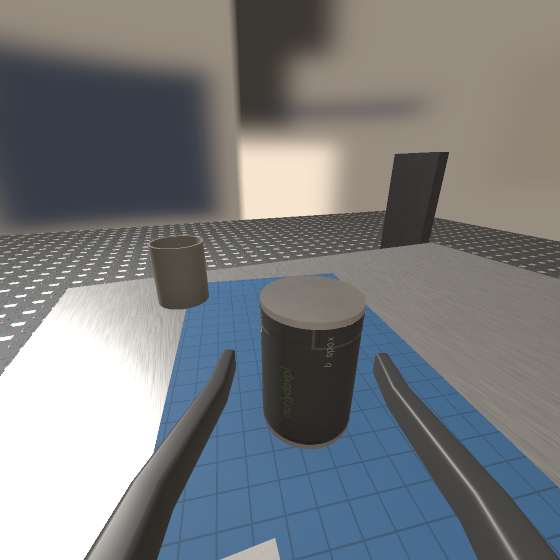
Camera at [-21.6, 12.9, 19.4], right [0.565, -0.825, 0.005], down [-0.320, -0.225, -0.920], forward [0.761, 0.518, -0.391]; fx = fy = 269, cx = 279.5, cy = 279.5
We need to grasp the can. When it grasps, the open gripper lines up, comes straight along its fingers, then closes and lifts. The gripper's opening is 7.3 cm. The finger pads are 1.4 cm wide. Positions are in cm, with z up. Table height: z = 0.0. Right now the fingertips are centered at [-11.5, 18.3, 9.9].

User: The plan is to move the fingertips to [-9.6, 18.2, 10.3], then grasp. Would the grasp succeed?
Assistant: No.

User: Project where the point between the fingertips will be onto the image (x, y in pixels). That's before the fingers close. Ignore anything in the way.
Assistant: [322, 337]

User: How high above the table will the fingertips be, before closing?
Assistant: 10.3 cm
